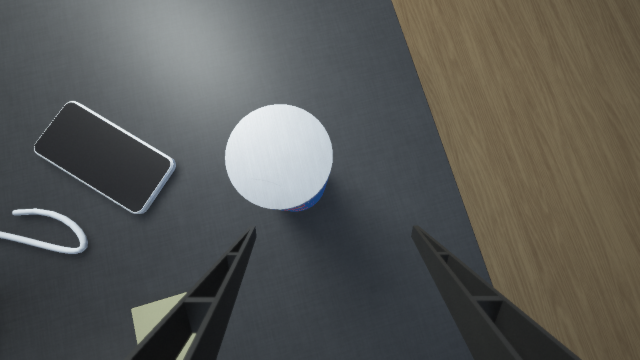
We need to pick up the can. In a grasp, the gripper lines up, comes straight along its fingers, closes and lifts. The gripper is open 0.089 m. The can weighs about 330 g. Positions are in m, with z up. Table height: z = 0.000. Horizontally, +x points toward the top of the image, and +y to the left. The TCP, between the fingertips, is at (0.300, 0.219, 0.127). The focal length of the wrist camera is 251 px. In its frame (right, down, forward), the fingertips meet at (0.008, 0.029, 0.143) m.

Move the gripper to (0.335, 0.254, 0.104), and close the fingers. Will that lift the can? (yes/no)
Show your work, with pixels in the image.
Open fingertips: (214, 176) and (345, 176)
Their height above the table: 0.104 m
Way in: clear.
The fingers overlap it by 0.022 m from their tips.
Width at the pads: 0.063 m
Once gripped, the pads press on it about 15° from head-on.
Weight: about 330 g
Center of mass: (289, 171)
The pads can hold that.
Answer: yes
